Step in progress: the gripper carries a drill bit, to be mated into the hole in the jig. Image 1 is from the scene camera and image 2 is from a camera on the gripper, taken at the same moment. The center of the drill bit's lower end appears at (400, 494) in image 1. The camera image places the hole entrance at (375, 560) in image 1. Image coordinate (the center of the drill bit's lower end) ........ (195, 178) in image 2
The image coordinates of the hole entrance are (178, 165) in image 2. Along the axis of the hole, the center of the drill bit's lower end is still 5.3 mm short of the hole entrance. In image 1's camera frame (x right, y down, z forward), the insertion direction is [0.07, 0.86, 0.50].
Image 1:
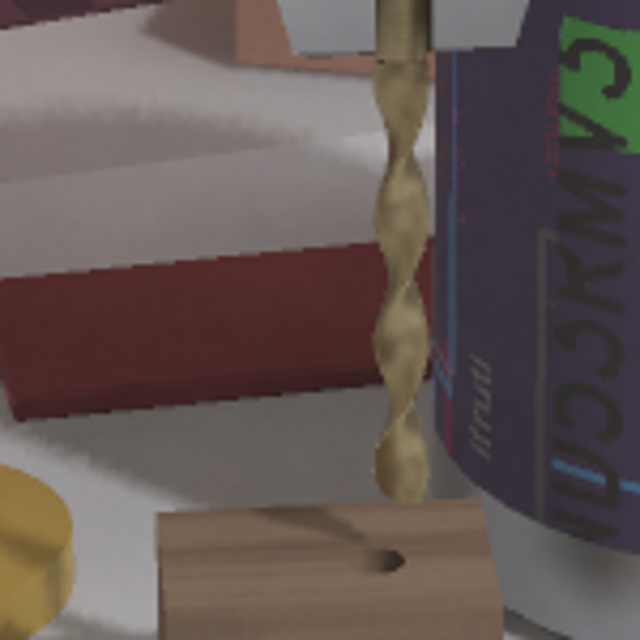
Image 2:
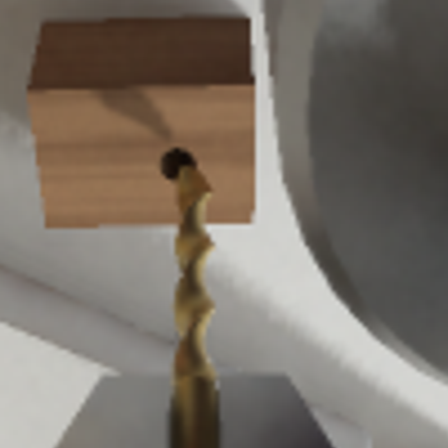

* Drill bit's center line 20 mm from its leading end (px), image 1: (400, 269)
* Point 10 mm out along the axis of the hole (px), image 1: (375, 450)
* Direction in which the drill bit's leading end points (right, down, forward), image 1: [0.07, 0.86, 0.50]
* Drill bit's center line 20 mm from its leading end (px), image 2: (194, 278)
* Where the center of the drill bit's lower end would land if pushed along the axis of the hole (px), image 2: (195, 155)
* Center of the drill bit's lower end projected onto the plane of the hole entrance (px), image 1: (400, 552)
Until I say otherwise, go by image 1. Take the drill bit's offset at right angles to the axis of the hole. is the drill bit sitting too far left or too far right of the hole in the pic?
too far right
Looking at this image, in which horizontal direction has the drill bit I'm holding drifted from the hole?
To the right.
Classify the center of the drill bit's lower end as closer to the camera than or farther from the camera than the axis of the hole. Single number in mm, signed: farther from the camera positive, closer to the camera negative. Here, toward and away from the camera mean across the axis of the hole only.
1.4
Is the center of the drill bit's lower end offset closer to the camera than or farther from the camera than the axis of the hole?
Farther
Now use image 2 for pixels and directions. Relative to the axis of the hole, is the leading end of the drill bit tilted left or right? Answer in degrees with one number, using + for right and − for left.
0
